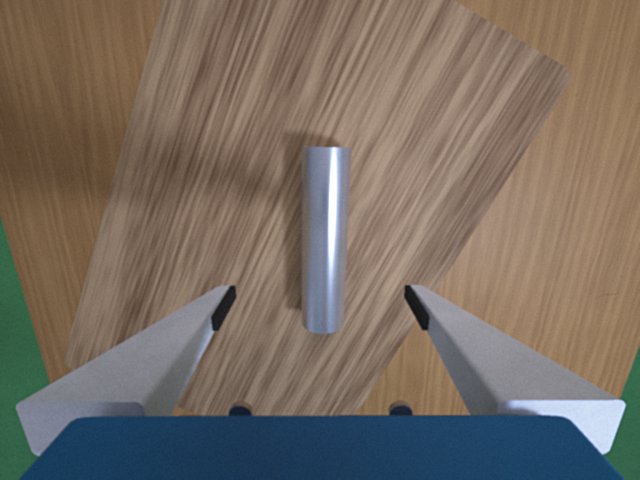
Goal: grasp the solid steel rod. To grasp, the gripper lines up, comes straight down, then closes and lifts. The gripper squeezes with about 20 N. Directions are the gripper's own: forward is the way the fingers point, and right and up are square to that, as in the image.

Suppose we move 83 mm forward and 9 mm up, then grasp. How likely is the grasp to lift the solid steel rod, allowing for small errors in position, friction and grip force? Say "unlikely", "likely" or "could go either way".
could go either way

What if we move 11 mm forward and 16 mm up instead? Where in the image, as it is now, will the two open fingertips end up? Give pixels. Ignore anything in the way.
(239, 251) and (400, 250)

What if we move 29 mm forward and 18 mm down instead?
(251, 296) and (387, 295)
